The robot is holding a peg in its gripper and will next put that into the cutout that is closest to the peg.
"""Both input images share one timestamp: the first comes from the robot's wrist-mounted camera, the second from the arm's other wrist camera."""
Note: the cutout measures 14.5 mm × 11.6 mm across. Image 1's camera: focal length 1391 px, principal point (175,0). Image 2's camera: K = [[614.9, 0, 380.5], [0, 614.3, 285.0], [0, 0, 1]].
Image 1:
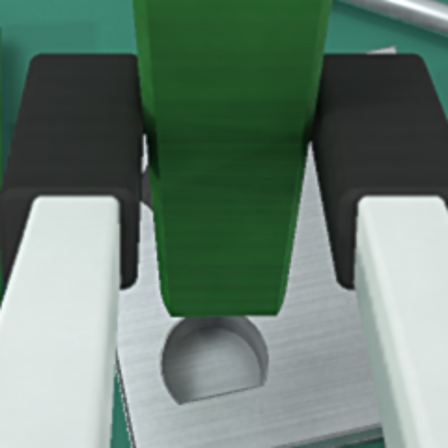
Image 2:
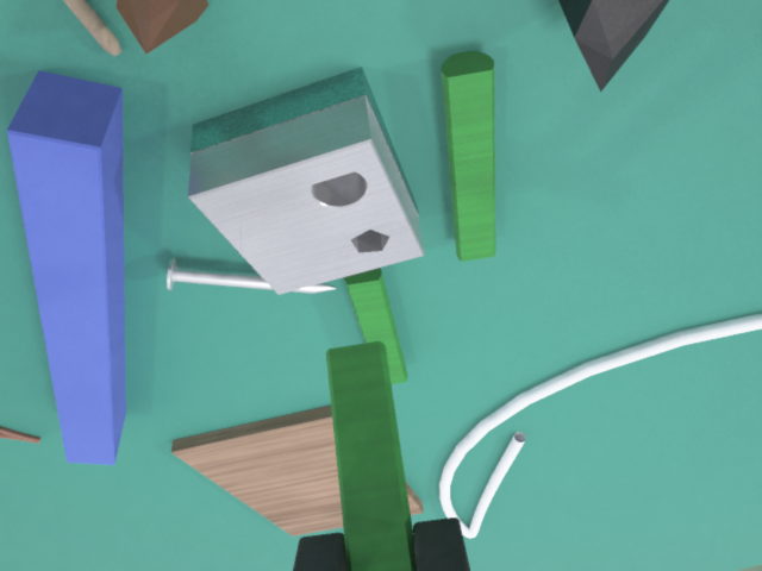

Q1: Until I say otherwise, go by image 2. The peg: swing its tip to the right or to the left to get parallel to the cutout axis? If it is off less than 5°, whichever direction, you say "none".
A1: none
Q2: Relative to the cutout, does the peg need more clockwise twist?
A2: No.
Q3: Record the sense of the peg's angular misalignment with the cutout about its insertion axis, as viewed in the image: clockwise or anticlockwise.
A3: clockwise
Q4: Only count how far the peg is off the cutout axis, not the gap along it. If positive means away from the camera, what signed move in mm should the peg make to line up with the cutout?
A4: -1.3 mm
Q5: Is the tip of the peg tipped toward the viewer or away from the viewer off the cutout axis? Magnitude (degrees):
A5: 6° toward
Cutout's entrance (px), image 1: (214,361)
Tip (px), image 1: (223,281)
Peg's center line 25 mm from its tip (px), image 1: (225,194)
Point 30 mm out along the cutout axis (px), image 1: (220,322)
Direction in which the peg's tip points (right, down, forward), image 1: [0.02, 0.49, 0.87]
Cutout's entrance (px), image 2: (339,189)
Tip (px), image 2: (355,350)
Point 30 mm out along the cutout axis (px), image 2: (348,283)
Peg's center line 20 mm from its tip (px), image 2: (366,439)
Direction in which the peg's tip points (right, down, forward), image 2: [-0.13, -0.89, 0.44]
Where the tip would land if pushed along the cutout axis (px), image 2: (341,192)
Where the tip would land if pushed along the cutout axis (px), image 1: (212,351)
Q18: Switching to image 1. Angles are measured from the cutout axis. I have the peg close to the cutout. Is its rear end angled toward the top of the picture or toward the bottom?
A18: Top
